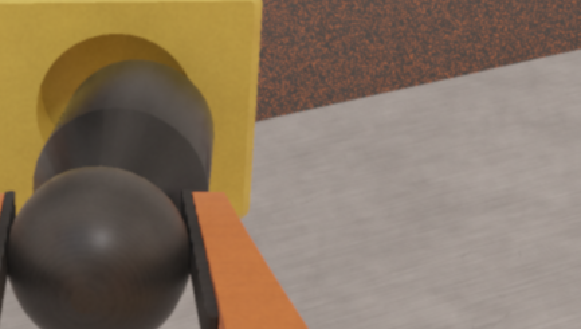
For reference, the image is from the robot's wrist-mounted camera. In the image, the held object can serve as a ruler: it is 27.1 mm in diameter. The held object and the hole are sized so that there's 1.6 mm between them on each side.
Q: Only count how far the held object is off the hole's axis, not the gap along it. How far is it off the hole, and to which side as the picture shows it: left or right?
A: 3.9 mm to the right
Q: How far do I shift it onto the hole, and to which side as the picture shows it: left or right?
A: 3.9 mm to the left
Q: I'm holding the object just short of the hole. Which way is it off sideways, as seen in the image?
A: Right.
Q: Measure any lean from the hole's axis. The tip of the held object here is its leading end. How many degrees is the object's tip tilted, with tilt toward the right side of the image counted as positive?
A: 8°
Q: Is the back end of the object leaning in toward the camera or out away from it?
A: toward
